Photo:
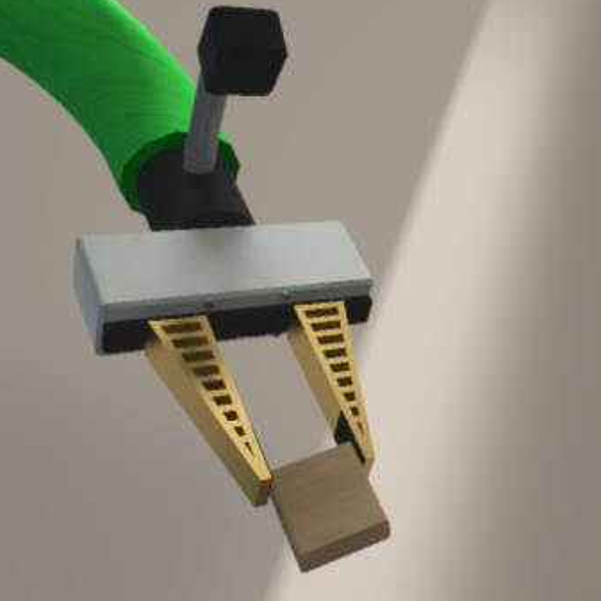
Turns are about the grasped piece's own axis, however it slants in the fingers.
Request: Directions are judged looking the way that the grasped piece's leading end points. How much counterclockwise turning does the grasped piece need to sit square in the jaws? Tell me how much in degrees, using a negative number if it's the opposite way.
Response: 17
